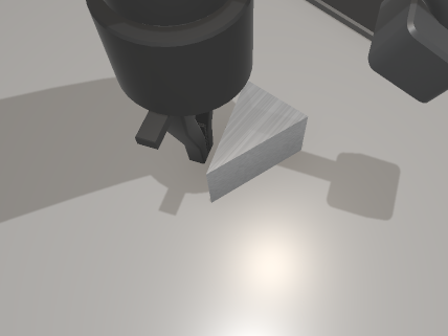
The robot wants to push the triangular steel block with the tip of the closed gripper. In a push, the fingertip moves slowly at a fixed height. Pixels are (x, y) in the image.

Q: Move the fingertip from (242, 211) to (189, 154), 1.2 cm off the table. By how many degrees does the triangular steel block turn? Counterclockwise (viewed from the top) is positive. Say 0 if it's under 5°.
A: -51
